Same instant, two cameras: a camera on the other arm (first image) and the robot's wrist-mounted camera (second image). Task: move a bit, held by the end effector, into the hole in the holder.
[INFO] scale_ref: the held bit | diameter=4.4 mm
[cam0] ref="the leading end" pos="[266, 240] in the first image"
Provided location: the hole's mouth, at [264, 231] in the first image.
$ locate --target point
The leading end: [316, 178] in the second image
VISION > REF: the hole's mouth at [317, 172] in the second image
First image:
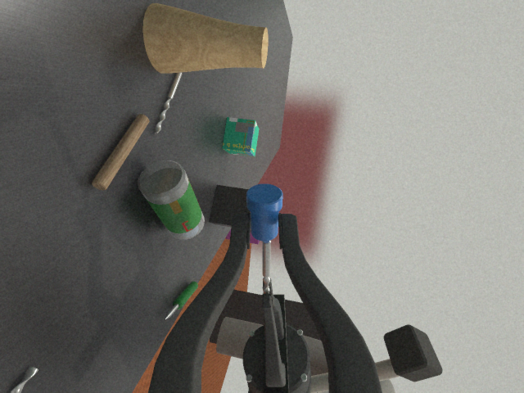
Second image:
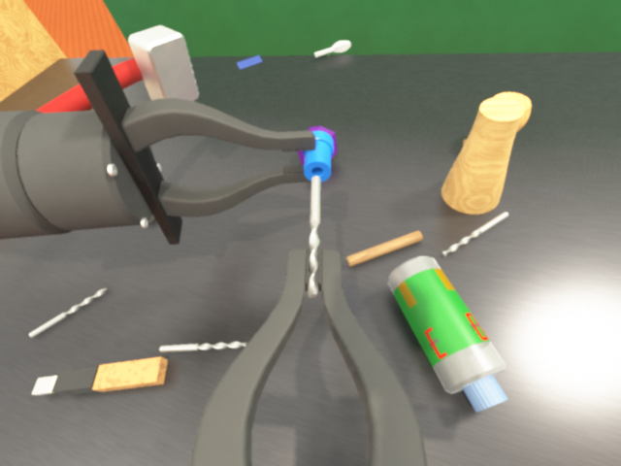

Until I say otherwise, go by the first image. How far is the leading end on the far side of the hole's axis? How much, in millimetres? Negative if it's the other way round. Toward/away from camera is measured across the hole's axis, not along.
-0.5
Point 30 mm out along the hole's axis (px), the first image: [264, 269]
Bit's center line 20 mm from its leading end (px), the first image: [266, 265]
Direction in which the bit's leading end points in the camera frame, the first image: [0.00, -0.80, -0.60]
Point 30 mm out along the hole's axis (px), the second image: [316, 217]
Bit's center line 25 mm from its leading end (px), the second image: [315, 217]
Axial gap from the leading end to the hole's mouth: 6.1 mm
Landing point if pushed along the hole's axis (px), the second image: [316, 170]
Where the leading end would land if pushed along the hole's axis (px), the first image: [266, 232]
